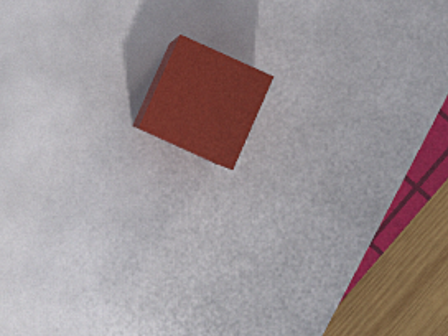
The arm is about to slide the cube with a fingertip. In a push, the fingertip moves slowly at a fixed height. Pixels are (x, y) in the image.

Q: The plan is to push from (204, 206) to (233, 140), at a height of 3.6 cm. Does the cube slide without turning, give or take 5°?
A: No

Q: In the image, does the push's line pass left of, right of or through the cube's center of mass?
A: Right of it

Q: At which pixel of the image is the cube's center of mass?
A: (199, 102)
